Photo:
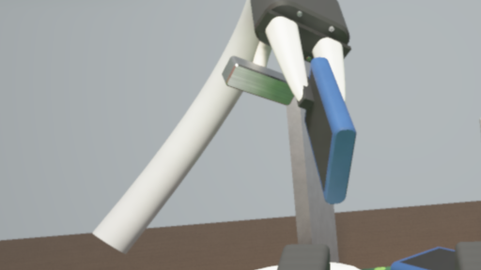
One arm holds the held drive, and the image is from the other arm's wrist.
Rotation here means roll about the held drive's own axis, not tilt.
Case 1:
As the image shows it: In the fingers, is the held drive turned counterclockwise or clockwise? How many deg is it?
Counterclockwise, 25 degrees
